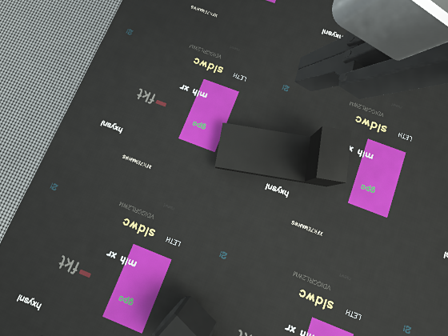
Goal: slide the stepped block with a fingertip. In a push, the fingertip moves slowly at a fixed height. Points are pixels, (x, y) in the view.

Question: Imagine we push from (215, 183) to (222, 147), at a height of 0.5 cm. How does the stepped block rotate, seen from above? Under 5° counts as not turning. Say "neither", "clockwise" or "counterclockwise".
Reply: clockwise
